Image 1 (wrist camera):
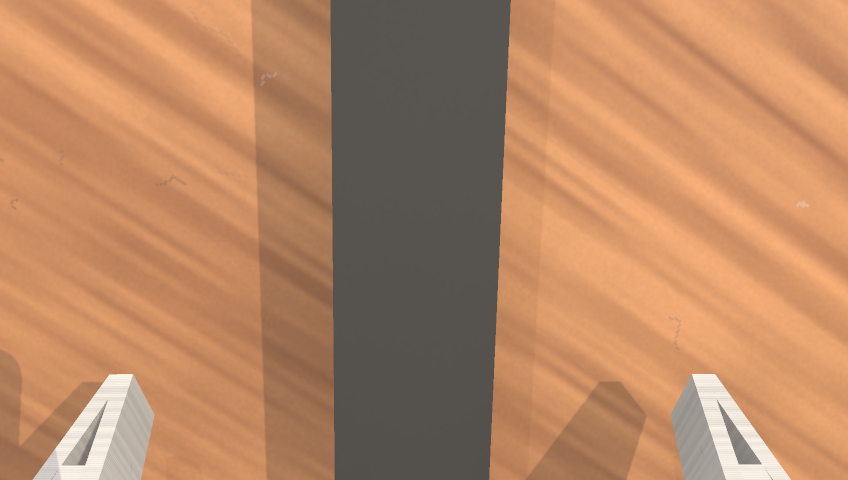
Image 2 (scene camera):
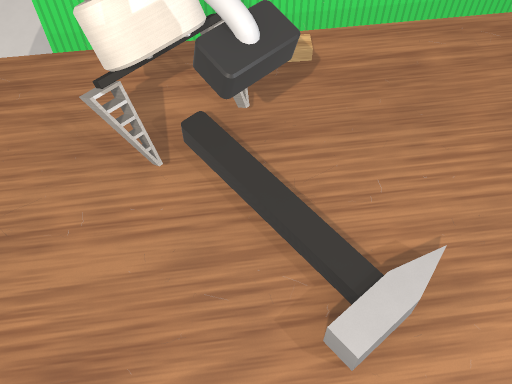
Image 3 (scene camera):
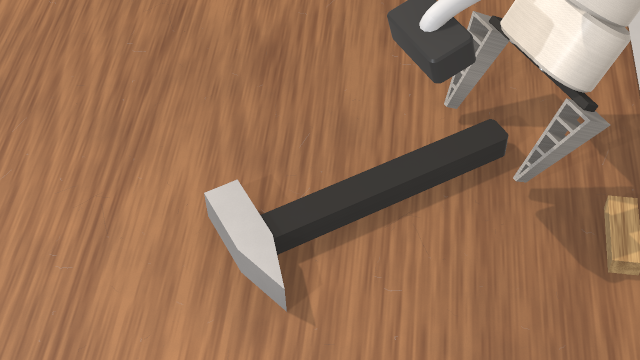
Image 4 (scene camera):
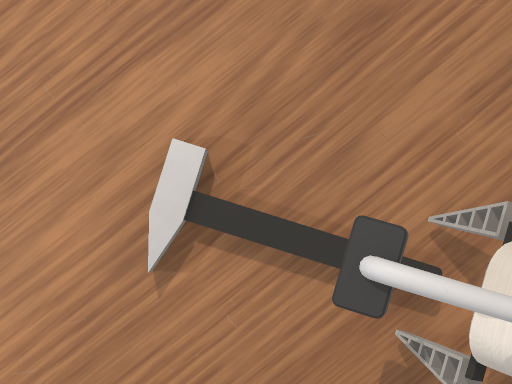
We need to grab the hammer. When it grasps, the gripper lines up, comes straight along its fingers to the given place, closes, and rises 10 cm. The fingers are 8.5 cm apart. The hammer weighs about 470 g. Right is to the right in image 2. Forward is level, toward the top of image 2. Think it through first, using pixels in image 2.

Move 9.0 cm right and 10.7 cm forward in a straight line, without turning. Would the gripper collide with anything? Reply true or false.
Path of the gripper's tip: (202, 134) to (306, 43)
Height above the table: 1.1 cm to 1.1 cm
After 3.3 cm, a finger hits the hammer at (191, 138).
Answer: true
